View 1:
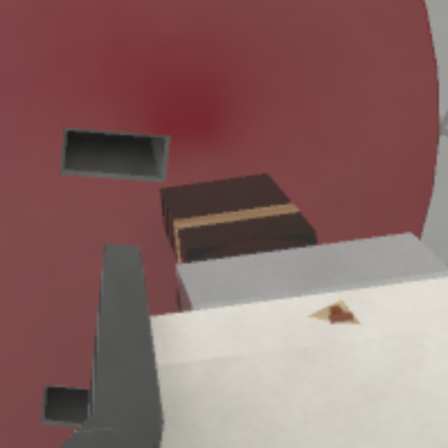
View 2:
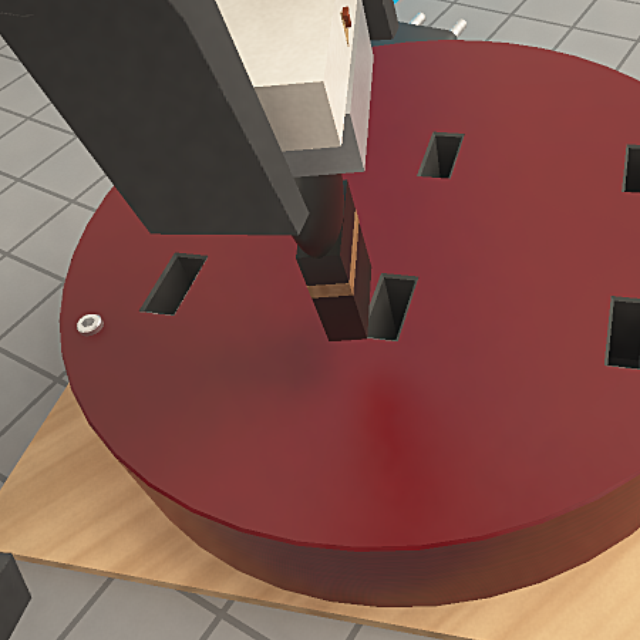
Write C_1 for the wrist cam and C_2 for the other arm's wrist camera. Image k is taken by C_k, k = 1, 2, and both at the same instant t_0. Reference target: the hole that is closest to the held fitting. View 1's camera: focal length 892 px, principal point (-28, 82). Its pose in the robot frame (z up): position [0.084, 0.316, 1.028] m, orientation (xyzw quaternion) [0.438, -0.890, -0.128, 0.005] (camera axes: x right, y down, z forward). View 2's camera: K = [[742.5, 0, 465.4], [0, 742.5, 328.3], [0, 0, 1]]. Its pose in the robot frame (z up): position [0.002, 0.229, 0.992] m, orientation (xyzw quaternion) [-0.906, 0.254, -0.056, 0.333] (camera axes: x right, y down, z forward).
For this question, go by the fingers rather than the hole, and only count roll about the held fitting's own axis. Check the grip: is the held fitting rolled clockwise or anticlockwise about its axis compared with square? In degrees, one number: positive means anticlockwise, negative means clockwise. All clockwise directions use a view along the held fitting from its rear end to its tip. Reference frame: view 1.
12.6

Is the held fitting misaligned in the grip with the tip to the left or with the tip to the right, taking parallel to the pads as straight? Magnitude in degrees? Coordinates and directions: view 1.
Left, 3.5°

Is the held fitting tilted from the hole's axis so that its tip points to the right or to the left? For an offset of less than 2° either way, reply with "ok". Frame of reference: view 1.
Left

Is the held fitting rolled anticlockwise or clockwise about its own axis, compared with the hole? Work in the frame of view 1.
Anticlockwise

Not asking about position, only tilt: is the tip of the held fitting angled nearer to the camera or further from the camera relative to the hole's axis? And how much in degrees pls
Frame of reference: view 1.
Nearer, 1.2°

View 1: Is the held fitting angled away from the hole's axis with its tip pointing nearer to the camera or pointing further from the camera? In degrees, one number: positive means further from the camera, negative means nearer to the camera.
-1.2

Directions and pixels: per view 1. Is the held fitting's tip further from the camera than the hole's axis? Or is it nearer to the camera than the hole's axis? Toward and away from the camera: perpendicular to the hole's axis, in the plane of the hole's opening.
Further

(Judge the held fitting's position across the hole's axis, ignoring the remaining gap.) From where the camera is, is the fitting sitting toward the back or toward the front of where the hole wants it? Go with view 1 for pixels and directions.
back
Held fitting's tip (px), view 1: (214, 200)
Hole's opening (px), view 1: (114, 155)
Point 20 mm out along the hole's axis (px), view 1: (120, 191)
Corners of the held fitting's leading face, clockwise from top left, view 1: (161, 188), (264, 173), (267, 212), (166, 226)
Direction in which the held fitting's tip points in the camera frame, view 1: [0.04, -0.24, 0.97]
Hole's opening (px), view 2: (389, 305)
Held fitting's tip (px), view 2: (351, 305)
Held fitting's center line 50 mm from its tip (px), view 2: (283, 99)
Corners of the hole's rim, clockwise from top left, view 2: (383, 275), (415, 278), (395, 338), (361, 334)
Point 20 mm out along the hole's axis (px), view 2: (375, 244)
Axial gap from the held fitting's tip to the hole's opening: 0.0184 m
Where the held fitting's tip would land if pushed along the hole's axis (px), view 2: (367, 359)
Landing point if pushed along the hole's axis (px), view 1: (199, 165)

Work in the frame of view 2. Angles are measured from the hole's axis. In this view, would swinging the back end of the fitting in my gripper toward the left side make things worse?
Yes
